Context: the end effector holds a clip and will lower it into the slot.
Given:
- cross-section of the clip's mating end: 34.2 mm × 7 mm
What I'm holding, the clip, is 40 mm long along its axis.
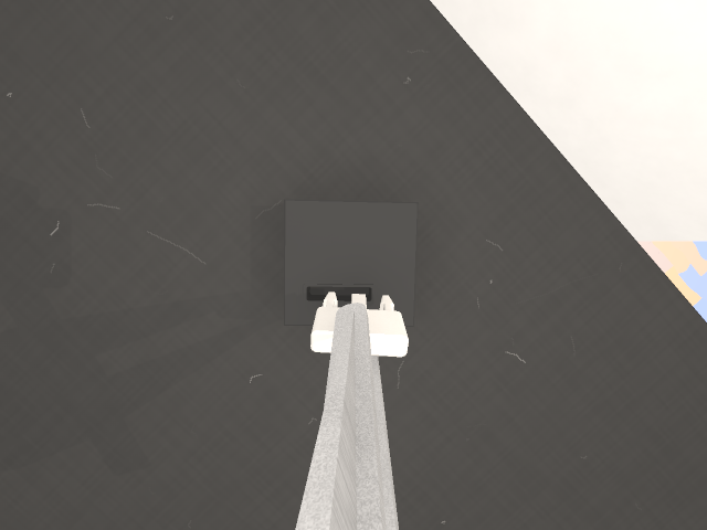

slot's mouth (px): (339, 294)
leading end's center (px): (358, 299)
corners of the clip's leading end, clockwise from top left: (328, 291), (389, 295), (387, 307), (327, 304)
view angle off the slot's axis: 9.6°
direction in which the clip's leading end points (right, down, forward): [0.00, -0.34, 0.94]
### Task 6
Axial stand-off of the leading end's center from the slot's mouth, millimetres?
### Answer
Hard to tell when looking along the axis: roughly 0 to 15 mm. A look from the side would help.
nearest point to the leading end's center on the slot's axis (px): (338, 296)
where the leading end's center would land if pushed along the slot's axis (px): (357, 297)
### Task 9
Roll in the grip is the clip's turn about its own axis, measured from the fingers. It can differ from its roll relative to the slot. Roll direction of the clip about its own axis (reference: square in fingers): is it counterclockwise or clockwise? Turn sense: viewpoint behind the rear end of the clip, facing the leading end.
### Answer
clockwise
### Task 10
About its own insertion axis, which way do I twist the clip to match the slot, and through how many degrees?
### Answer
Counterclockwise, through 2.5 degrees.
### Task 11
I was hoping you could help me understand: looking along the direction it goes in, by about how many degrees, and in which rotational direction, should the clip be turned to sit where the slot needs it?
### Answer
2.5° counterclockwise
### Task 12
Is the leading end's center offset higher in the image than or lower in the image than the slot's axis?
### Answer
lower
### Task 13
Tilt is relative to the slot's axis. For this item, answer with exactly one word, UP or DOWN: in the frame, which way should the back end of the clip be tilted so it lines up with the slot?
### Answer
UP
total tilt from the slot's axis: 15.4°
